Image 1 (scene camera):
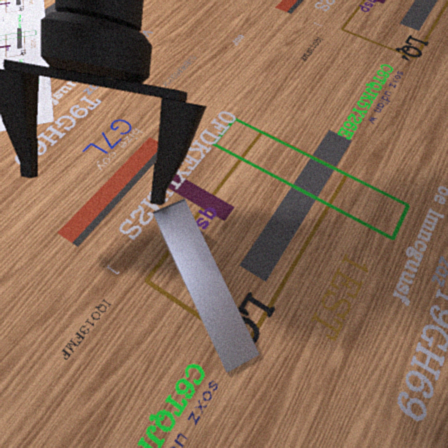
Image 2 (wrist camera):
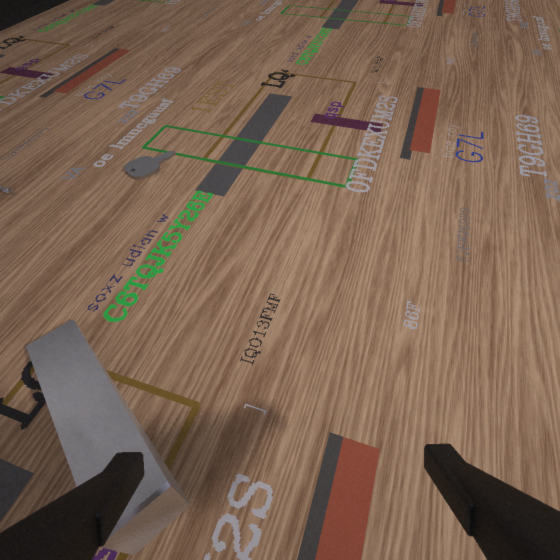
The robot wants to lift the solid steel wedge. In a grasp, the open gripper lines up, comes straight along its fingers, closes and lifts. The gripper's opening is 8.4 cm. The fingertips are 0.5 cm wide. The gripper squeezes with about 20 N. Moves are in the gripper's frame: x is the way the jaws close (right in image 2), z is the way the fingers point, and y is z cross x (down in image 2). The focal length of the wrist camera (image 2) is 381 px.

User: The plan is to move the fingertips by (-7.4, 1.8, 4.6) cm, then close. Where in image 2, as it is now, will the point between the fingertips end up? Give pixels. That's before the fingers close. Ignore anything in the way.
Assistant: (110, 442)

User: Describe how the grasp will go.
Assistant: It's held firmly, and lifts cleanly.
